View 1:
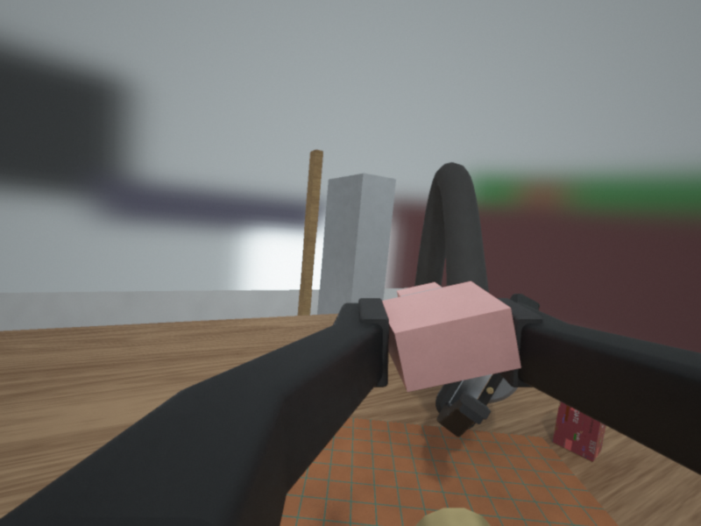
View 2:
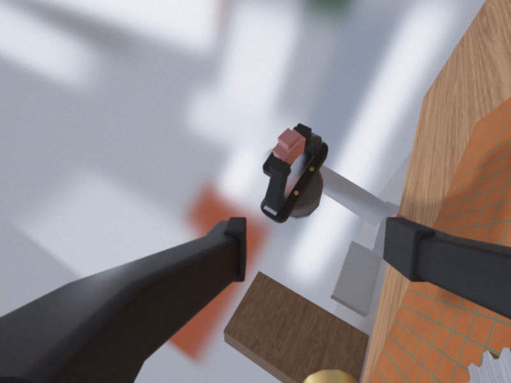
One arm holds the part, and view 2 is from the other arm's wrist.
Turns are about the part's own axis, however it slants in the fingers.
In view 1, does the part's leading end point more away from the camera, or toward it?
Away
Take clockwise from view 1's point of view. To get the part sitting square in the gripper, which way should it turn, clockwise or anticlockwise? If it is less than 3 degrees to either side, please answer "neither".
Clockwise
